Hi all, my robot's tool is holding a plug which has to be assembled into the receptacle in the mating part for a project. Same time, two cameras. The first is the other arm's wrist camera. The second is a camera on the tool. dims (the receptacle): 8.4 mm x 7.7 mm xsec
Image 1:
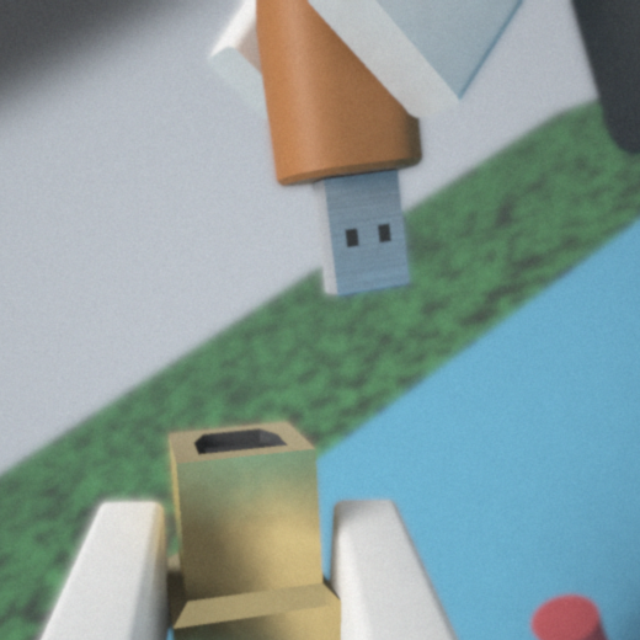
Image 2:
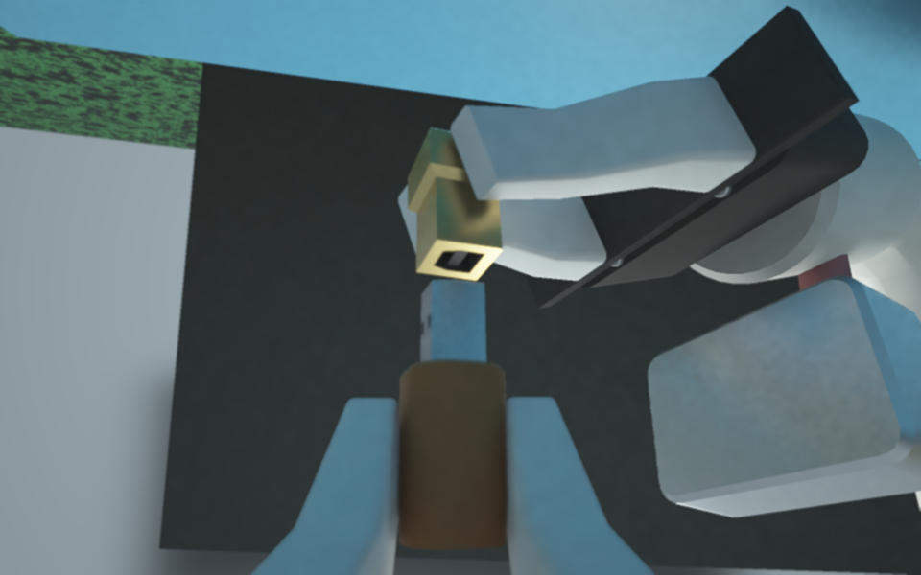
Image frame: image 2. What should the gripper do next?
Swing the plug's tail end 4.7° toward the camera, pivoting on its tip. Move the plug 1 mm right and 17 mm away from the camera. Then guide it straight in.
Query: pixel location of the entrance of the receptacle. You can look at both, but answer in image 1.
(237, 440)
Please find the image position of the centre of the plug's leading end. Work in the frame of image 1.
(362, 289)
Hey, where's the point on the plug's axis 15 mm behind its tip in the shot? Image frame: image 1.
(345, 147)
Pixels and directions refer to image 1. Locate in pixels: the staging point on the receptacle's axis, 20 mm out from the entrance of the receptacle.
(223, 232)
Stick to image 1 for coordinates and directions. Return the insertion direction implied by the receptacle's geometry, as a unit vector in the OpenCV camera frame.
[0.06, 0.99, 0.15]
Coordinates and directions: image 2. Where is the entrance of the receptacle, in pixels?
(458, 261)
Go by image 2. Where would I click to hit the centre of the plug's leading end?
(451, 288)
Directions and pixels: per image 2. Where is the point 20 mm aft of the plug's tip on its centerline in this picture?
(451, 431)
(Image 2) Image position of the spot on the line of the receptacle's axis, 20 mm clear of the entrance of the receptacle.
(461, 367)
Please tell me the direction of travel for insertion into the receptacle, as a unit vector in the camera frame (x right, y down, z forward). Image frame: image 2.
[-0.03, -0.91, 0.42]
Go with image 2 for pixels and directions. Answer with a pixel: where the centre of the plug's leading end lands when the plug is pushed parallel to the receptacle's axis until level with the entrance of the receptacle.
(449, 210)
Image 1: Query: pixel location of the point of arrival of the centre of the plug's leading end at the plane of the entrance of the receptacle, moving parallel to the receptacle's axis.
(366, 411)
